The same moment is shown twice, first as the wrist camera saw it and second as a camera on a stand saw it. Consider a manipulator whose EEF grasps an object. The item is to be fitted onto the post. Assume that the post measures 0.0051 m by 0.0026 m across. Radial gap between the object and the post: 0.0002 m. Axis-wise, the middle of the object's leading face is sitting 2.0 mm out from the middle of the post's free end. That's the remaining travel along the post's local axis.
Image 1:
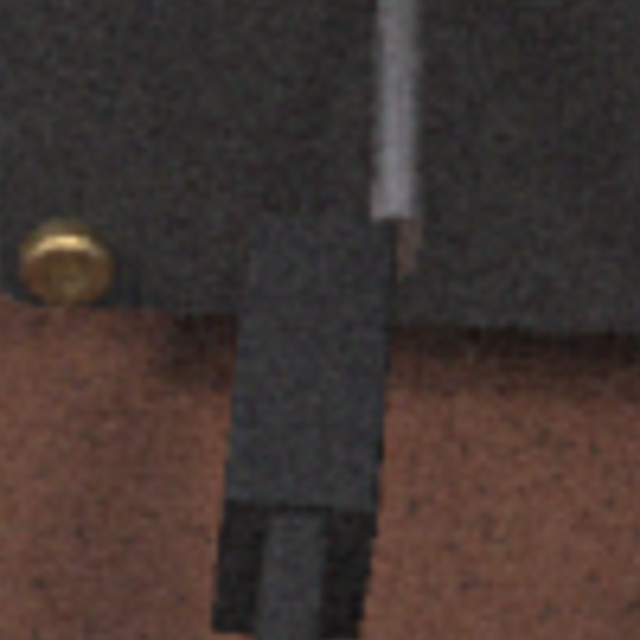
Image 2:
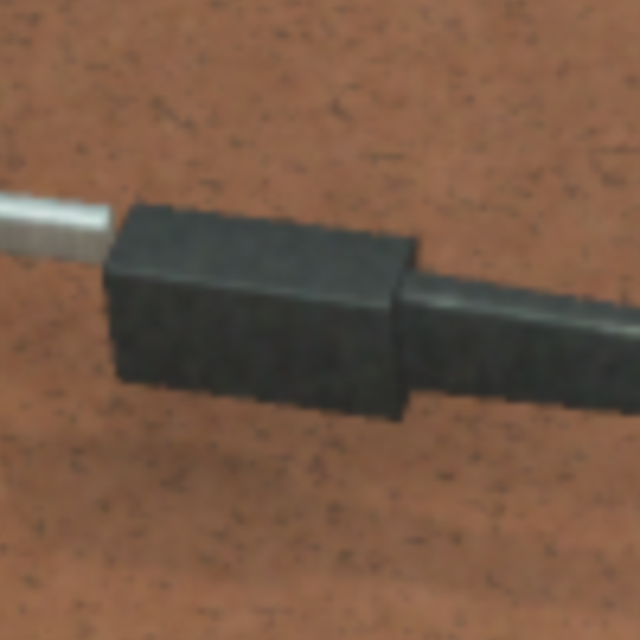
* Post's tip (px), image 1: (396, 246)
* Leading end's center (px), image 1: (317, 286)
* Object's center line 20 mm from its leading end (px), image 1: (294, 549)
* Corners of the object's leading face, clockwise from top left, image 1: (250, 207), (400, 218), (380, 360), (238, 350)
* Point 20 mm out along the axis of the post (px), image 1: (392, 518)
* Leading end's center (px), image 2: (123, 291)
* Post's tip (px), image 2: (111, 237)
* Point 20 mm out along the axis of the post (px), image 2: (373, 271)
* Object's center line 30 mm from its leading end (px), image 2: (521, 345)
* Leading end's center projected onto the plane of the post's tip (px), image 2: (97, 287)
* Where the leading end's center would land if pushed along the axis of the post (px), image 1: (317, 260)

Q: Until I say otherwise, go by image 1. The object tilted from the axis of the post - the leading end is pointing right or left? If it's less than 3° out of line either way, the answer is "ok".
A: ok

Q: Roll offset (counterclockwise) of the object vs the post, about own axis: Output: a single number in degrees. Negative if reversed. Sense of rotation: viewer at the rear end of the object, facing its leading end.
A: 0

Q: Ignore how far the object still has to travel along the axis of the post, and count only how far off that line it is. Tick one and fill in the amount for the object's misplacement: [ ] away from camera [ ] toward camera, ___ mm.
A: Away from camera, 1.0 mm

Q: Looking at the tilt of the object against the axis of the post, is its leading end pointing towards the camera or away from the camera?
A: Away
